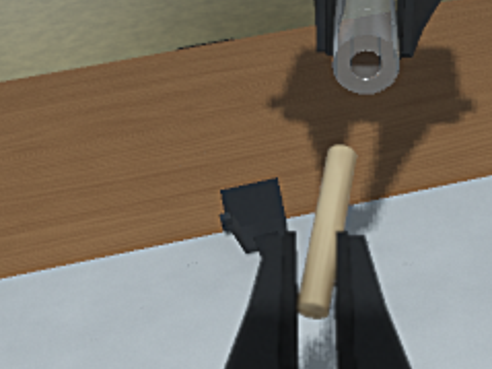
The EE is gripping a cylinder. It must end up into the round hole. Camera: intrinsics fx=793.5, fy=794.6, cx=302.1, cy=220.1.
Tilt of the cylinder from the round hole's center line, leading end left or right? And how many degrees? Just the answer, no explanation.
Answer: right, 8°
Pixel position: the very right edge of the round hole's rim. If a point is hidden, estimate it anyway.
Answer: (381, 65)
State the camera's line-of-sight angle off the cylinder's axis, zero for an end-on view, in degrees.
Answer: 51°
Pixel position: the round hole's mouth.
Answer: (366, 65)
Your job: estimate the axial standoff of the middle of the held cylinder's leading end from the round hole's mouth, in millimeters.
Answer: 28.6 mm
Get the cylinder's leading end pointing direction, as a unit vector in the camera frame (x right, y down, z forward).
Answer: [0.17, -0.81, 0.56]
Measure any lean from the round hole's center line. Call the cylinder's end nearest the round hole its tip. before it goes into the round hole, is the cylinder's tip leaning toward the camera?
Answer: yes
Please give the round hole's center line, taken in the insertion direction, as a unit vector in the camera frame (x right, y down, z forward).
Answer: [0.05, -0.66, 0.75]
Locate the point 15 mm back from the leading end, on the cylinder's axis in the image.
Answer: (327, 232)
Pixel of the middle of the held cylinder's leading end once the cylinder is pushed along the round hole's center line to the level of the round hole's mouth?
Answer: (344, 62)
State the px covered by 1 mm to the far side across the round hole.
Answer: 4.7
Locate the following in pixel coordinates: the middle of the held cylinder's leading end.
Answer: (342, 154)
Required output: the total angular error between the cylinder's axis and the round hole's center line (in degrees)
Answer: 16°
